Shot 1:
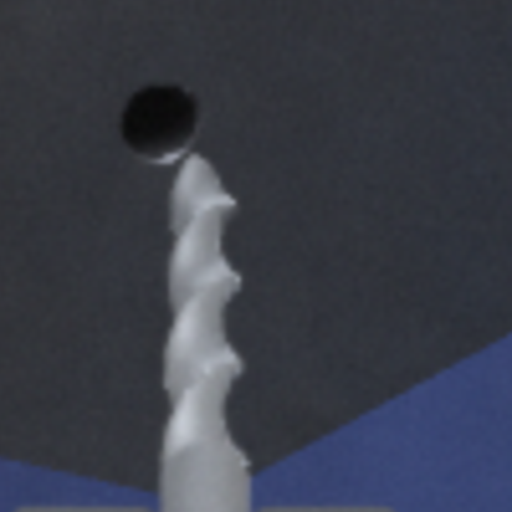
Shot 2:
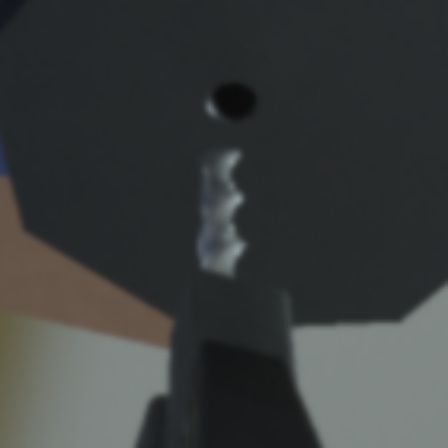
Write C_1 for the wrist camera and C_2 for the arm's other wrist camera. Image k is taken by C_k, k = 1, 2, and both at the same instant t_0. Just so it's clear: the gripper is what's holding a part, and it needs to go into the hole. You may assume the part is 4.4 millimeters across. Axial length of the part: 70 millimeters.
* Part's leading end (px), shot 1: (204, 184)
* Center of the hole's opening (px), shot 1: (160, 122)
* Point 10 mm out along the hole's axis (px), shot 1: (202, 173)
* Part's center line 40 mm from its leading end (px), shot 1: (204, 493)
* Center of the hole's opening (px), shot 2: (232, 102)
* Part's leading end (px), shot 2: (219, 156)
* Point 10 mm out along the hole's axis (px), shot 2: (228, 159)
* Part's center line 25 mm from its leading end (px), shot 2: (221, 262)
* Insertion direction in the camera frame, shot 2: [0.06, -0.54, 0.84]
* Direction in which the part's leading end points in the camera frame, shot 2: [0.00, -0.28, 0.96]
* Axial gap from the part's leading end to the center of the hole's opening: 9.6 mm
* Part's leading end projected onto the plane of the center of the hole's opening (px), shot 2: (224, 102)
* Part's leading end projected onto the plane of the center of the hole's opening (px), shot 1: (164, 135)
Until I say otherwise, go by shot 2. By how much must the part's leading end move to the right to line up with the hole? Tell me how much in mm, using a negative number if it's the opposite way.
+1.0
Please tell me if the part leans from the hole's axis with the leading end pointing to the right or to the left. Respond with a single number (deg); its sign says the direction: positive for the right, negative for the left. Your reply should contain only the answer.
-2
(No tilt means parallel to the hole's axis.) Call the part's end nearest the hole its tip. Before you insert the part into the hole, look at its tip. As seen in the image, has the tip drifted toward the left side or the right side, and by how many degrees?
The left side, 2 degrees
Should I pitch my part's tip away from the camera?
No.
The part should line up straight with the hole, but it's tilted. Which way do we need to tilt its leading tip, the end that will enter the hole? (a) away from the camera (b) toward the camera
b
